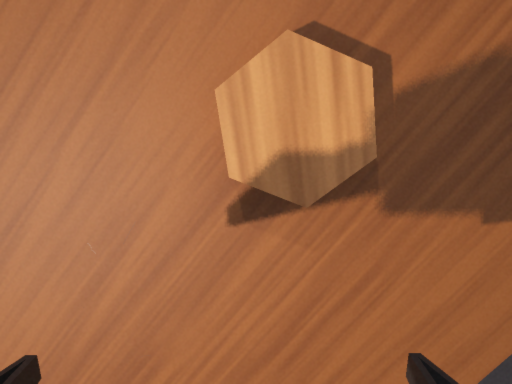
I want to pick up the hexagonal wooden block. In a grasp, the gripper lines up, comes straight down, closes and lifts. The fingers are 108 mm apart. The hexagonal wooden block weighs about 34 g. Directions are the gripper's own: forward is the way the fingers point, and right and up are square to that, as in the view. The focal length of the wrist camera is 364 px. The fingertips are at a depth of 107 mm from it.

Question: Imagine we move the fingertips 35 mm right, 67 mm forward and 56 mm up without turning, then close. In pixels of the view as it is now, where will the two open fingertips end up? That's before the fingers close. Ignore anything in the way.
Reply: (189, 143) and (440, 142)

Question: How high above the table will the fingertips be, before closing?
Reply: 10 mm

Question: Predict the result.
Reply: It's held firmly, and lifts cleanly.

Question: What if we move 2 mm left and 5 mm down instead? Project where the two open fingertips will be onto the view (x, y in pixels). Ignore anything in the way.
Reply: (35, 380) and (398, 378)

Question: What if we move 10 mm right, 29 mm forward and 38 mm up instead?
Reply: (97, 212) and (413, 210)
